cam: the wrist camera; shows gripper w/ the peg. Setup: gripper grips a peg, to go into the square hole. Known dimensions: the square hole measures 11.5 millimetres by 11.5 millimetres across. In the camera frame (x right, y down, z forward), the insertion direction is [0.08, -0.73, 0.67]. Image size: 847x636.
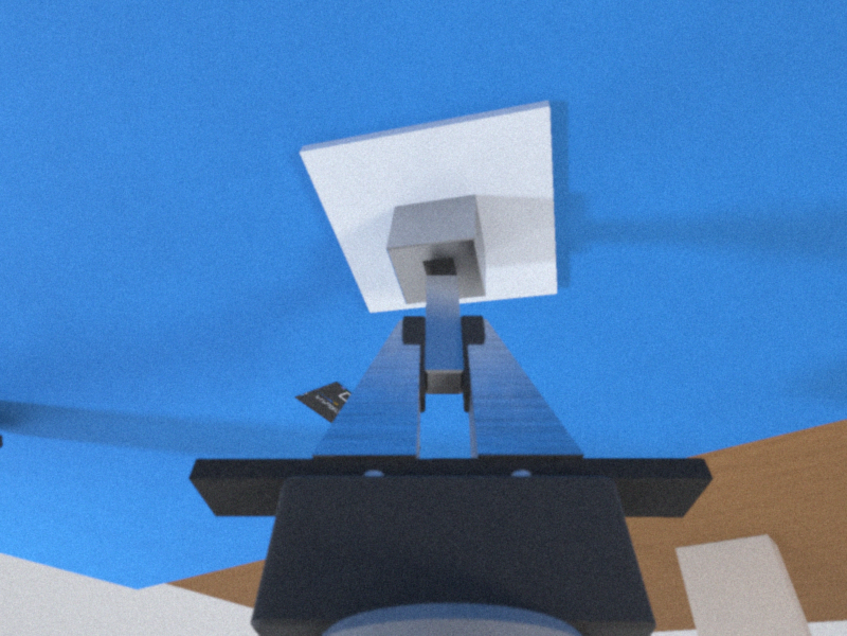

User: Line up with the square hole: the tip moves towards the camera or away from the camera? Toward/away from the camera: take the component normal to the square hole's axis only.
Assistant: towards

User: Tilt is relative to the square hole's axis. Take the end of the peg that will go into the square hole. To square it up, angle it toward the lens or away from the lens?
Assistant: Toward the lens

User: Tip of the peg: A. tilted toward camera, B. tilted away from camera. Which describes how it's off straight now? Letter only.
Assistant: B

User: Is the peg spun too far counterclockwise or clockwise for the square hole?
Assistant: Clockwise

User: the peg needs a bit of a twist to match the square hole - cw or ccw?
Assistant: ccw

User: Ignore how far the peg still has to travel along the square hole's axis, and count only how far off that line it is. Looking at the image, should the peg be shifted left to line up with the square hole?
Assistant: Yes

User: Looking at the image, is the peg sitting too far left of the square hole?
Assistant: No

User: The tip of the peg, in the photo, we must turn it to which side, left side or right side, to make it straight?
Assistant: right
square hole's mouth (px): (440, 270)
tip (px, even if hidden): (441, 286)
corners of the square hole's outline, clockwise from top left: (422, 260), (452, 257), (458, 280), (428, 283)
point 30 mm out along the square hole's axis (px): (435, 331)
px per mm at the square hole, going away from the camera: 2.0
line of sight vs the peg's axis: 40°
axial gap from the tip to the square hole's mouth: 6 mm
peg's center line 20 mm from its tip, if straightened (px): (438, 327)
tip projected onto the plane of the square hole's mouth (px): (442, 274)
